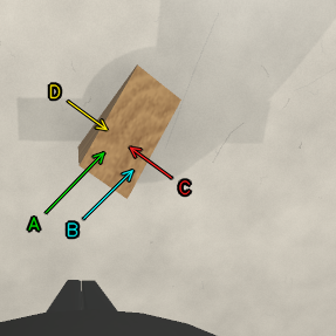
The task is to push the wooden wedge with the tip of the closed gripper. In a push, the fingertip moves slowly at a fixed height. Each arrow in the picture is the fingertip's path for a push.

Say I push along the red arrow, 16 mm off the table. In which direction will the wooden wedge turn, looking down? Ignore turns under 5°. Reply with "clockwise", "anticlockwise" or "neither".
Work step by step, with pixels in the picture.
The push goes from (171, 177) to (130, 147).
In the picture, it goes mostly left.
The center of mass is at (121, 140).
The push's line passes through the center of mass.
Pushing left, through the center of mass, slides it with almost no turn.
Answer: neither
